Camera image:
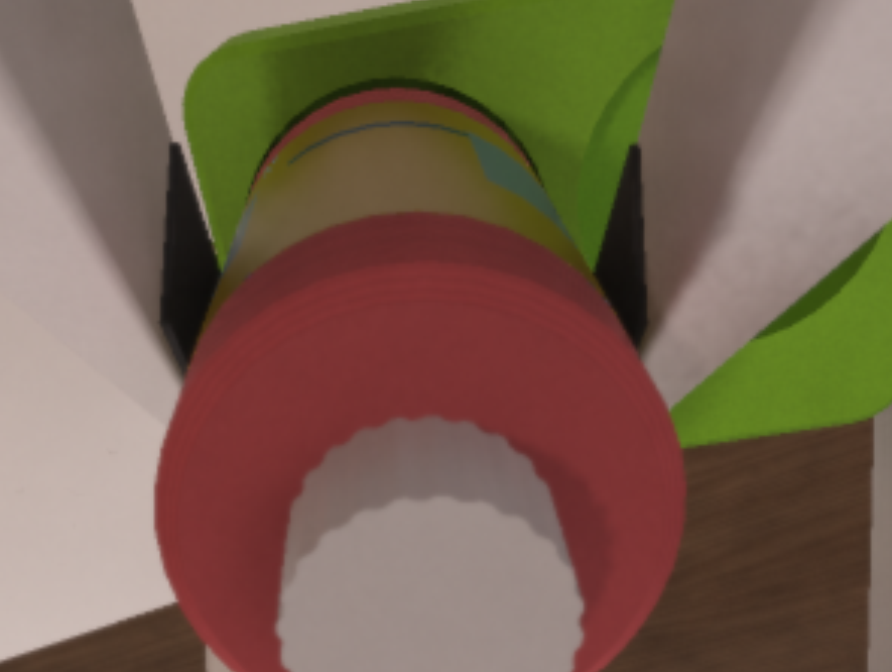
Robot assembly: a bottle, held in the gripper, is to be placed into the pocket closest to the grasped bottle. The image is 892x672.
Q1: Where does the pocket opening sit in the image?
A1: (397, 247)
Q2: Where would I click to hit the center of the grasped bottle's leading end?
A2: (396, 253)
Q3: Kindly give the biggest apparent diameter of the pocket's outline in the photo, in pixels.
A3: 316 px
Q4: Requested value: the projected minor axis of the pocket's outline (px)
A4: 308 px
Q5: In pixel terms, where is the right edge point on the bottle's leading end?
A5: (533, 251)
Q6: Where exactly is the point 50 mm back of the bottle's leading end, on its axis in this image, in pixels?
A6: (410, 405)
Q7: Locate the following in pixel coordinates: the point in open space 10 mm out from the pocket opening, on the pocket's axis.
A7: (396, 269)
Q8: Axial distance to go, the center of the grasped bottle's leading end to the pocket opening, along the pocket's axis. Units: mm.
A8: Can't tell exactly from nearly end-on: roughly 1 to 18 mm. A look from the side would help.
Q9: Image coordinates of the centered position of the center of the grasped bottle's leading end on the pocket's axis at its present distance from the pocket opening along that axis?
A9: (397, 253)
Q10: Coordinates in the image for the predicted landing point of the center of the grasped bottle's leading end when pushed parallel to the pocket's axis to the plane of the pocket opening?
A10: (397, 246)
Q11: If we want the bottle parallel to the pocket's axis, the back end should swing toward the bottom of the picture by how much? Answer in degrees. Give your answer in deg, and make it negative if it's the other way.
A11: -0.3
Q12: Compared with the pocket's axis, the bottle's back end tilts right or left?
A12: Right
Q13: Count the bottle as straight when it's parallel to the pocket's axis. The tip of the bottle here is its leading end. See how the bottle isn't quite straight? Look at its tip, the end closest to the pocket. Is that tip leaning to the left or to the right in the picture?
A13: Left
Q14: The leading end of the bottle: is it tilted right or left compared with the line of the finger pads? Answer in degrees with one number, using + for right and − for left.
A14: -2.5
